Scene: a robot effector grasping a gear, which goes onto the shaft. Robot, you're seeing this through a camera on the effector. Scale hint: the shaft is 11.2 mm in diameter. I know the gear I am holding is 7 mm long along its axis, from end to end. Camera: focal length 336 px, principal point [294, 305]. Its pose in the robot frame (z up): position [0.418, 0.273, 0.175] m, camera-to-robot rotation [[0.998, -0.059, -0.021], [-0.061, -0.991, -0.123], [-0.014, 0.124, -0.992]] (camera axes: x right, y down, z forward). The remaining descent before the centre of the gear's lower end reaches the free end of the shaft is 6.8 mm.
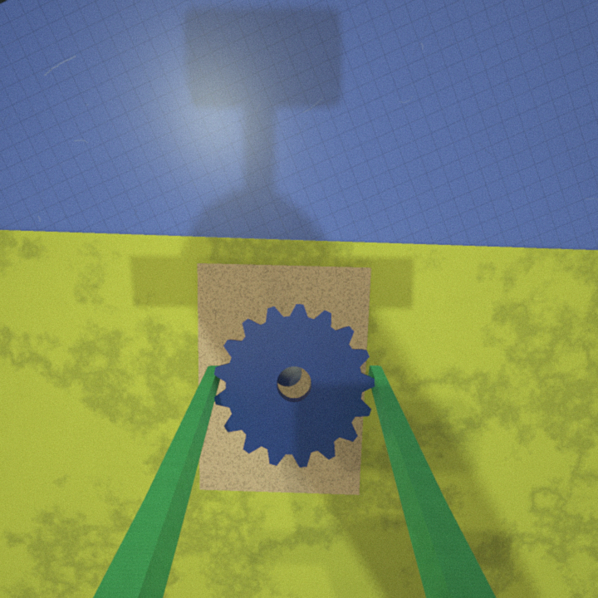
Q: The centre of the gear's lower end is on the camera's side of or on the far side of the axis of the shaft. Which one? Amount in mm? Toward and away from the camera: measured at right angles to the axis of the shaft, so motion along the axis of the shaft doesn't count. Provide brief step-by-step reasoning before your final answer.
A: Leading end at [294, 381], shaft at [287, 372]
Gap along the axis ≈ 6.8 mm
Pushed straight on, it lands at [294, 375]
Its miss has a component of 1.7 px away from the camera
Scale that way ≈ 2.51 px/mm
Offset = 1.7 / 2.51 = 0.7 mm
Answer: Far side, 0.7 mm
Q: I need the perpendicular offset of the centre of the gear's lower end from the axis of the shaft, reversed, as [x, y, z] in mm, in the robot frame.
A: [-2.7, 1.1, 0.0]
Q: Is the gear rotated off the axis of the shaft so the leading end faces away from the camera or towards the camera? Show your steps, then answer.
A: Leading end at [294, 381]
10 mm back along its center line: [294, 385]
If it were straight, that would be at [293, 391]
The difference has a component of 5.8 px towards the camera
At about 2.86 px/mm, that's 5.8 / 2.86 = 2.0 mm
Its back end leans asin(2.0 / 10) = 12° that way, so its leading end points away from the camera
Answer: Away
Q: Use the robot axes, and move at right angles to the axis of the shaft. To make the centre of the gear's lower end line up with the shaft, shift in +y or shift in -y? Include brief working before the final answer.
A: Move right ≈ -2.8 mm, along [0.99, -0.13, 0.00]
Move away from the camera ≈ -0.7 mm, along [-0.13, -0.99, 0.00]
y: -2.8 × -0.13 + -0.7 × -0.99 = 1.1 mm
Answer: +y
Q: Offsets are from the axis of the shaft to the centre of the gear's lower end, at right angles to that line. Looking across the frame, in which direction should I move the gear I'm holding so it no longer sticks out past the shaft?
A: To the left.
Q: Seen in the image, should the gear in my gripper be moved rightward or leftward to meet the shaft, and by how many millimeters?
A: Leftward, 2.8 mm
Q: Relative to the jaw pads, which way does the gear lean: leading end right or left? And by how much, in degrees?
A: 0 deg
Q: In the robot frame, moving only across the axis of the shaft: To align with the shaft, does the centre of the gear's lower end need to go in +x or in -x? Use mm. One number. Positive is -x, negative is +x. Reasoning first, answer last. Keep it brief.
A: Move right ≈ -2.8 mm, along [0.99, -0.13, 0.00]
Move away from the camera ≈ -0.7 mm, along [-0.13, -0.99, 0.00]
x: -2.8 × 0.99 + -0.7 × -0.13 = -2.7 mm
Answer: 2.7
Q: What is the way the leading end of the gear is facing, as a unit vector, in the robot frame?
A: [-0.03, -0.20, -0.98]
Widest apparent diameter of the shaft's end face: 29 px
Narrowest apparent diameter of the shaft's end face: 28 px
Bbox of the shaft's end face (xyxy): [272, 358, 301, 386]
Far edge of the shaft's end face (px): [286, 386]
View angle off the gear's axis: 8 deg
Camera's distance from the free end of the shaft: 13.2 cm
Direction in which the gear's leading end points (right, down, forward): [0.00, 0.08, 1.00]
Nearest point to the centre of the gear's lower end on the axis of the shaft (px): [286, 378]
